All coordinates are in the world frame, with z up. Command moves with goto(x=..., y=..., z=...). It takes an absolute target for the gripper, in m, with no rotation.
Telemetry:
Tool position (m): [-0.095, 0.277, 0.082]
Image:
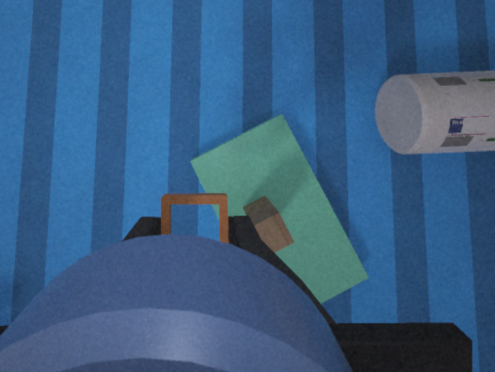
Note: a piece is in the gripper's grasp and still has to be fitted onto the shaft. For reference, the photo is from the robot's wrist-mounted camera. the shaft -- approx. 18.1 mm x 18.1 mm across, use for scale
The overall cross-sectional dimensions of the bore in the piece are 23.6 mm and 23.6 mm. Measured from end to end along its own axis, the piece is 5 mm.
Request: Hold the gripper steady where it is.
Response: goto(x=-0.095, y=0.277, z=0.082)
